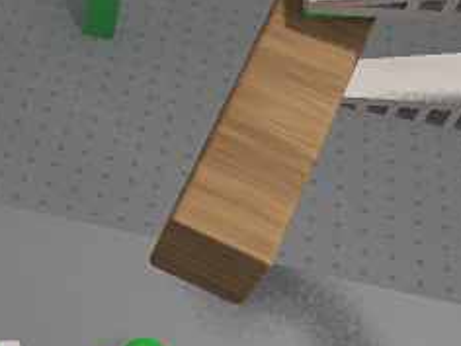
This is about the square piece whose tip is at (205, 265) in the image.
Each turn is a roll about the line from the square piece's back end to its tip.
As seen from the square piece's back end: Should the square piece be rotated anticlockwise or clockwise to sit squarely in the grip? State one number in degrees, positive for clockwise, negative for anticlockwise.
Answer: 7.1
